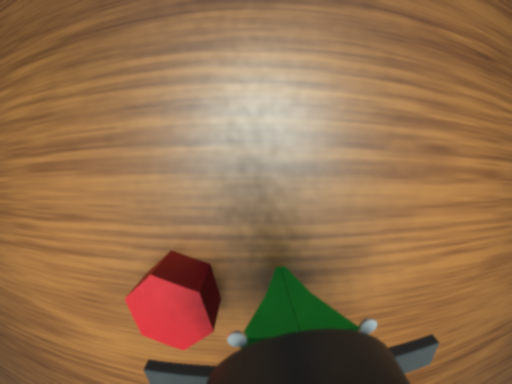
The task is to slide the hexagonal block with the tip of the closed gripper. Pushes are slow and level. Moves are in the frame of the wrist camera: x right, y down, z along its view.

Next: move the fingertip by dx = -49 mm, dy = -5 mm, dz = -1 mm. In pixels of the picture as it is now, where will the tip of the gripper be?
(191, 265)

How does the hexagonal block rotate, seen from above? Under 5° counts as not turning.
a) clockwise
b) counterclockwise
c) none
b
